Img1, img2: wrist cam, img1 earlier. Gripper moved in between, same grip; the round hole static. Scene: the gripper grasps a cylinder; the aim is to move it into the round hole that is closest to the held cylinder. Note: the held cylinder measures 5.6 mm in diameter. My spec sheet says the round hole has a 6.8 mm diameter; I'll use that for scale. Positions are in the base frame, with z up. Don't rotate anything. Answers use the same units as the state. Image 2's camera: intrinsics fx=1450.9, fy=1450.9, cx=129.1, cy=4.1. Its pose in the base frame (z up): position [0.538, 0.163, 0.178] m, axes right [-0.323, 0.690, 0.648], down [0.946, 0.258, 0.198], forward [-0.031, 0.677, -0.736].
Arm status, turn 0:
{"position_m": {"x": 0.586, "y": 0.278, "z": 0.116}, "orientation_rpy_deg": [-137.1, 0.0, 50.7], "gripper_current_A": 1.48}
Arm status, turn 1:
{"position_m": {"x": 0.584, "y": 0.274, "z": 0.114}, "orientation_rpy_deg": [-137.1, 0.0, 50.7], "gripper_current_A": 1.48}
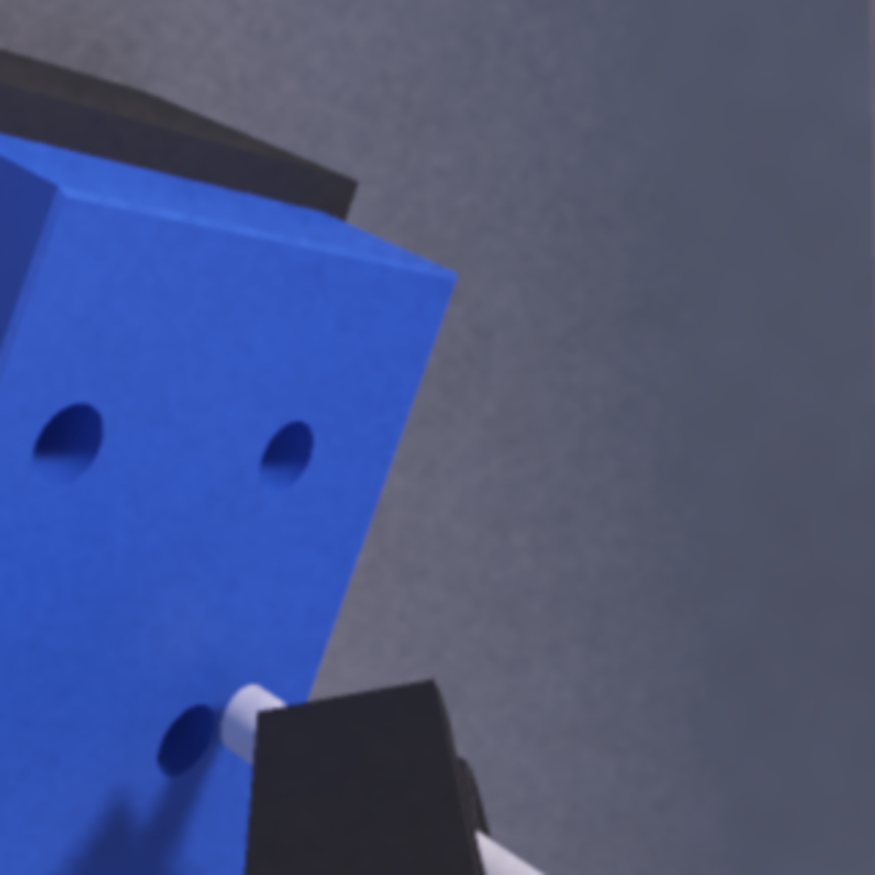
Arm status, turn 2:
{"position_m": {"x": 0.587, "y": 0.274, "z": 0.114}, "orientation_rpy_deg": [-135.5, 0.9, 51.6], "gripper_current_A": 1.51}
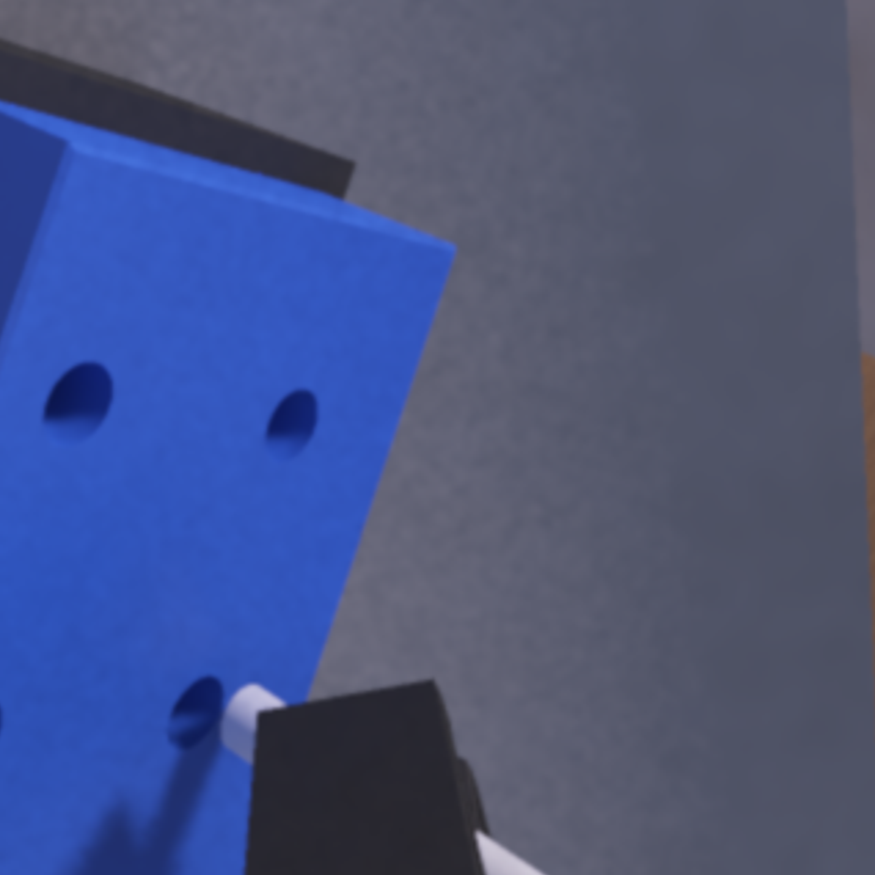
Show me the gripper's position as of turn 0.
{"x": 0.586, "y": 0.278, "z": 0.116}
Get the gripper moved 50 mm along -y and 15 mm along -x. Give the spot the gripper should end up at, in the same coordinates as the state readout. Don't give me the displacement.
{"x": 0.572, "y": 0.224, "z": 0.114}
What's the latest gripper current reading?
1.51 A
